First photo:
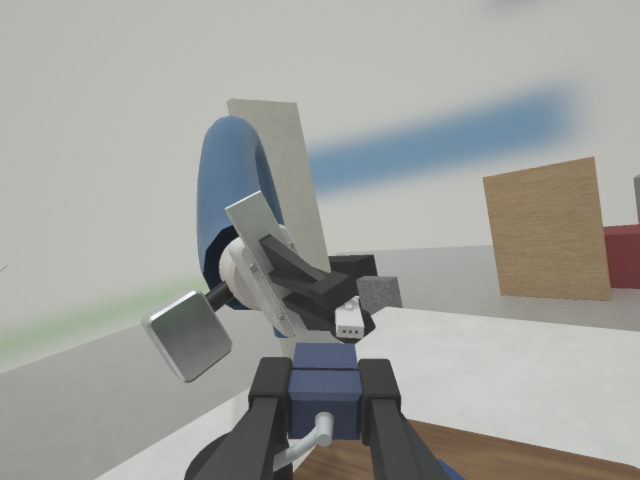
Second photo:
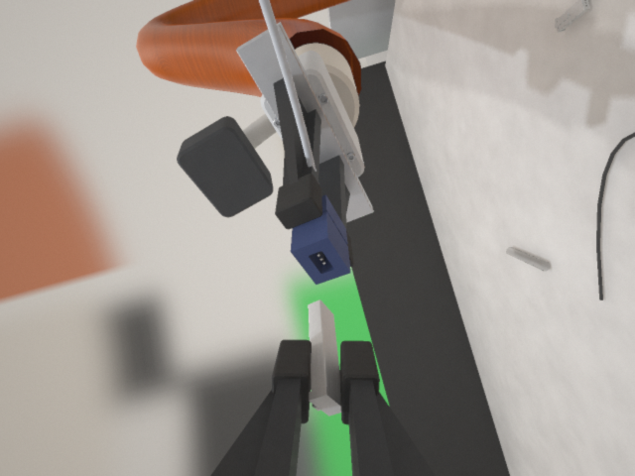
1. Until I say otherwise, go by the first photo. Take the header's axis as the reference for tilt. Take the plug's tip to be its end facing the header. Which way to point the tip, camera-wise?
Away from the camera.
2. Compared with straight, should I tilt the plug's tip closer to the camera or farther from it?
Farther from the camera.
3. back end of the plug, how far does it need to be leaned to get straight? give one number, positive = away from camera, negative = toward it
-2.6°
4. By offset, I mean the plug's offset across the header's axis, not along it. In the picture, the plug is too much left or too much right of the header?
Too much right
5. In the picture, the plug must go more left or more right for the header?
More left
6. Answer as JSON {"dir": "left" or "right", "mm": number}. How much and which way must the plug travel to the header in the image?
{"dir": "left", "mm": 8.5}
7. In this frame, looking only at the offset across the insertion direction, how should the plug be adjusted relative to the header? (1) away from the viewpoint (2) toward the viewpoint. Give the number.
1
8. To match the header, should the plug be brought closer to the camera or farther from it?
Farther
